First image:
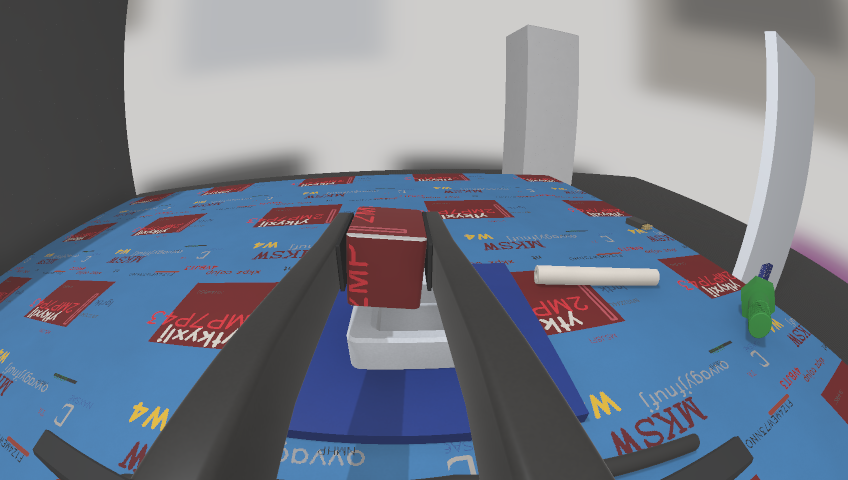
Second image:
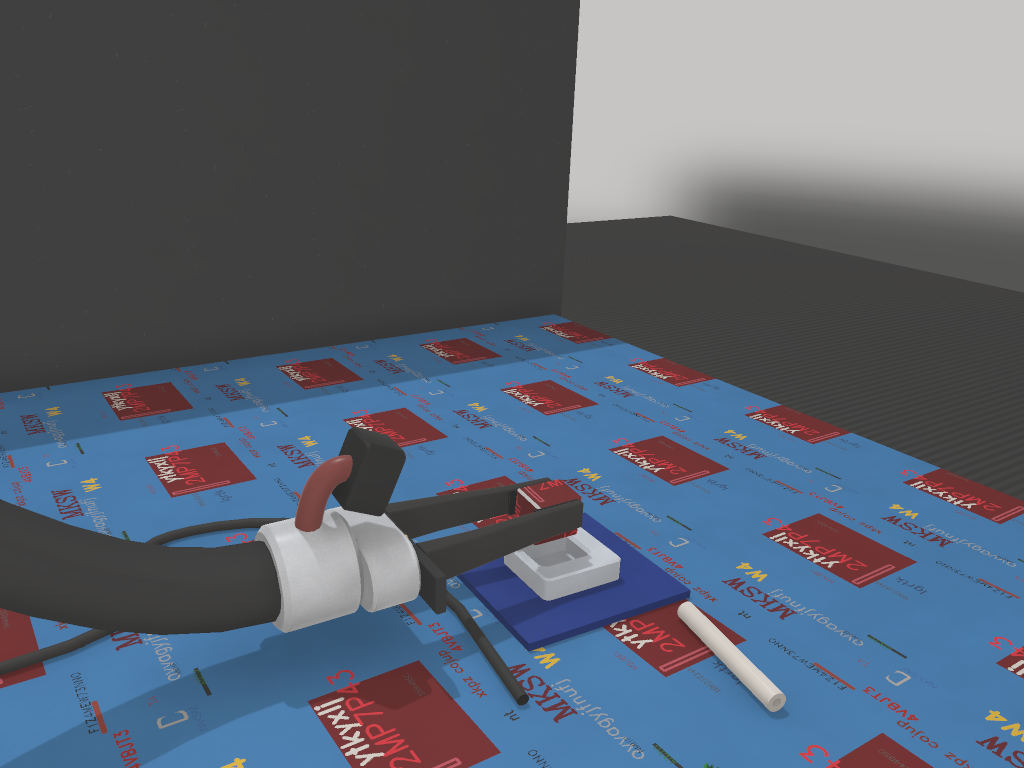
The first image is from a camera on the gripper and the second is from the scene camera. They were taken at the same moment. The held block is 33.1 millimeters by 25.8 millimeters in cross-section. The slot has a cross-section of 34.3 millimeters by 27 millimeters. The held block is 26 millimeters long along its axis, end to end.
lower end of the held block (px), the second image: (545, 529)
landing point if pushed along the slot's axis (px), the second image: (544, 542)
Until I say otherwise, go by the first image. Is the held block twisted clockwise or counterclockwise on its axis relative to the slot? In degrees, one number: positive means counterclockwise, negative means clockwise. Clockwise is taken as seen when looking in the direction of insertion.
1
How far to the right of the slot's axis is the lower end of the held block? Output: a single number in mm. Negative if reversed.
-10.3
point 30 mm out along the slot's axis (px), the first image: (410, 232)
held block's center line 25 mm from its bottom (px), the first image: (388, 223)
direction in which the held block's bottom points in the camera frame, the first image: [-0.09, 0.92, 0.38]
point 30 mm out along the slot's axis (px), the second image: (557, 505)
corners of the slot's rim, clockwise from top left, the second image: (520, 545), (565, 533), (590, 552), (543, 565)
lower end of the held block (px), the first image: (385, 284)
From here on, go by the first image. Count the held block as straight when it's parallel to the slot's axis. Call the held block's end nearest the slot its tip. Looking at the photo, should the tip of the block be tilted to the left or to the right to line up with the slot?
To the right.
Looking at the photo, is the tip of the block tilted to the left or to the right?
To the left.
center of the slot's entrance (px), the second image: (555, 549)
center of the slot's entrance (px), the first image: (411, 301)
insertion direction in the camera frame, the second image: [-0.04, 0.94, 0.33]
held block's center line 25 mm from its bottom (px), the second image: (549, 494)
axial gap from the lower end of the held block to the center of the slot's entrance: 9.1 mm
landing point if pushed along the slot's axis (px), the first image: (386, 303)
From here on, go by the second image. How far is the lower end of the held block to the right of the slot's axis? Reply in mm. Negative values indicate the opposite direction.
-6.8
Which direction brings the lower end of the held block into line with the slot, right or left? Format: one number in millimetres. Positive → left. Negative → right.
-6.8
